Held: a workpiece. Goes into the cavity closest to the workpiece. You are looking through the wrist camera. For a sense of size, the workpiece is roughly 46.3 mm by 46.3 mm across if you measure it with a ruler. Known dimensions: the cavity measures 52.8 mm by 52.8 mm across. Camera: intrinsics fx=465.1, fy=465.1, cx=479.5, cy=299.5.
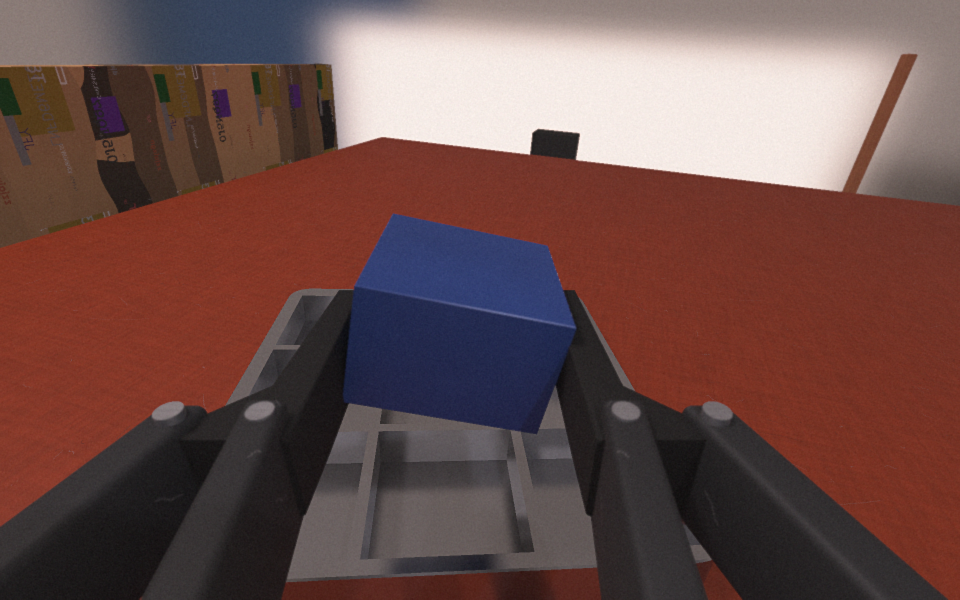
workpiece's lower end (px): (447, 361)
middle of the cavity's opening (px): (446, 484)
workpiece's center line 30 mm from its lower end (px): (469, 264)
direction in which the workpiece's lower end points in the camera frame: [-0.21, 0.86, 0.46]
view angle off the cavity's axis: 40°
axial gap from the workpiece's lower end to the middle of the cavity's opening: 58 mm
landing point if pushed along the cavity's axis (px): (442, 502)
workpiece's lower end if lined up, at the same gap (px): (452, 345)
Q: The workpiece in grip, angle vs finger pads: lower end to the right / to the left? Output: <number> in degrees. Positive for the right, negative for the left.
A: -12
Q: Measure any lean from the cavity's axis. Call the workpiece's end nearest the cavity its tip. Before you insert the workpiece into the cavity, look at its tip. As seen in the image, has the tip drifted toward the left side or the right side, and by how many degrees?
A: The left side, 9 degrees
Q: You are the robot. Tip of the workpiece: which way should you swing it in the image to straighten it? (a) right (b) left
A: a
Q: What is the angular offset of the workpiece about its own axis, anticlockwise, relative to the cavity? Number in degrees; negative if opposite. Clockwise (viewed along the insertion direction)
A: -5
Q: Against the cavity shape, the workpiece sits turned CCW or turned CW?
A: CW
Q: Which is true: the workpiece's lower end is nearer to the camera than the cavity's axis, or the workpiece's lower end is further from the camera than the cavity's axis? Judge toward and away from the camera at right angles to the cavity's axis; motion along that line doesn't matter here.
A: nearer
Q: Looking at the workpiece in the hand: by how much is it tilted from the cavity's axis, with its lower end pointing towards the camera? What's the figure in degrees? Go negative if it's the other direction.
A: 0
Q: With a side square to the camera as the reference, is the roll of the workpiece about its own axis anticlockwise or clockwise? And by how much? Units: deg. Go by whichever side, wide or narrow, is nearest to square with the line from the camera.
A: anticlockwise, 4°
